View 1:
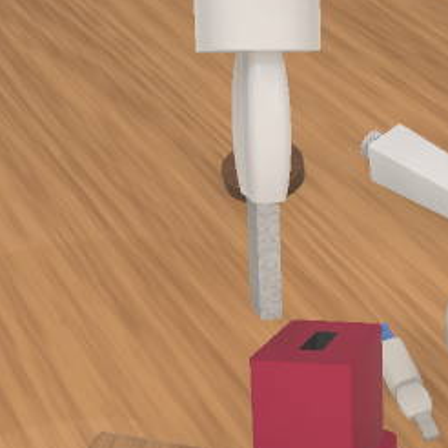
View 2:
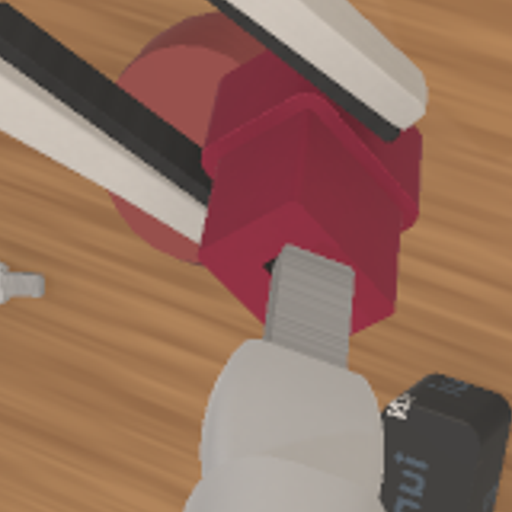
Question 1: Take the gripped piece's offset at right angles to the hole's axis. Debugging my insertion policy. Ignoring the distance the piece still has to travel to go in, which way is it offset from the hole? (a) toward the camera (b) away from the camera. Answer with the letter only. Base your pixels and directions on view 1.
a
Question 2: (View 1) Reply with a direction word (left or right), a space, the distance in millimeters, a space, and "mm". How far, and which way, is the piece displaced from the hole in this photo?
left 5.3 mm
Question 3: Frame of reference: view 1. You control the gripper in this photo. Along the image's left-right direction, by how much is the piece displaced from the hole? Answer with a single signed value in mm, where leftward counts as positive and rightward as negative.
+5.3 mm
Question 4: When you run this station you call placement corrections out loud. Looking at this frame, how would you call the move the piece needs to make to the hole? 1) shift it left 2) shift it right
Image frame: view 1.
2
